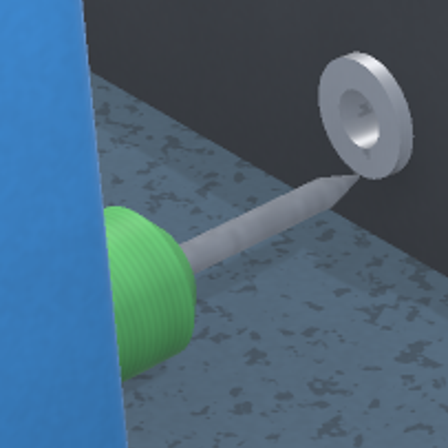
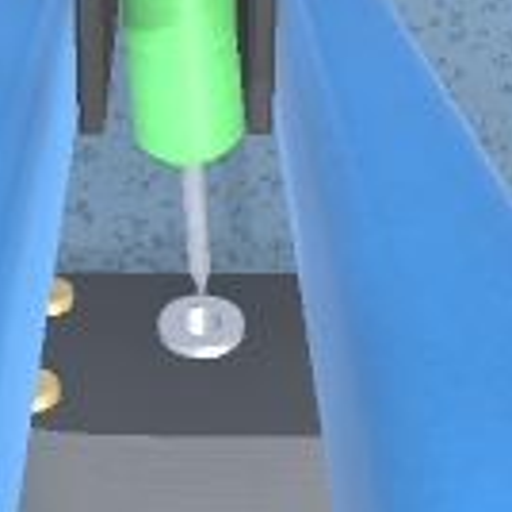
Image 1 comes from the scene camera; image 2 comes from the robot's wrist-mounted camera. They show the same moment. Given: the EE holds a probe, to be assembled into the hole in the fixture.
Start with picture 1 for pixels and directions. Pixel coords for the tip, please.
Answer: (358, 176)
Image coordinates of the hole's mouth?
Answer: (358, 118)
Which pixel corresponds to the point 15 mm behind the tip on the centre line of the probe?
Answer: (204, 250)
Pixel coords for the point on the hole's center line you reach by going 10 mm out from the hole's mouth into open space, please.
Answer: (250, 161)
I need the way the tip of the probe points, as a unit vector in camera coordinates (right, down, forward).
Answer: [0.65, -0.43, 0.62]
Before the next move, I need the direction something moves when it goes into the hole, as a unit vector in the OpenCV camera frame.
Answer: [0.70, -0.39, 0.59]
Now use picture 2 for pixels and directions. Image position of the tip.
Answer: (201, 293)
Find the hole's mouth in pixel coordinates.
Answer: (201, 321)
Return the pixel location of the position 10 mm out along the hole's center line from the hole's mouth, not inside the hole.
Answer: (202, 247)
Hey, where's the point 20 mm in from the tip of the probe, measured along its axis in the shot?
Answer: (189, 138)
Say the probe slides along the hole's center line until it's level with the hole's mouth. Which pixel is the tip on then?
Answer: (201, 294)
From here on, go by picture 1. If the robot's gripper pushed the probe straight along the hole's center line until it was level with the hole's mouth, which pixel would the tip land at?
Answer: (359, 175)
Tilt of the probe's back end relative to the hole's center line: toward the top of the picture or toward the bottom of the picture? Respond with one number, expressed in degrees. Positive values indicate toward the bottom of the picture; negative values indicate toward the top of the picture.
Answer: +3
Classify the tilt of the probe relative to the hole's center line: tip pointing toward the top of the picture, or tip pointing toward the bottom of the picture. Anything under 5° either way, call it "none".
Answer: none
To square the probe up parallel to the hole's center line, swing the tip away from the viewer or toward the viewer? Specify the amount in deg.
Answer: Toward, 3°
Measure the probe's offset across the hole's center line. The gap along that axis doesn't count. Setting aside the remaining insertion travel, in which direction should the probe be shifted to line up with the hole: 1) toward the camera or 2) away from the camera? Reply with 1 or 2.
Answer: 1
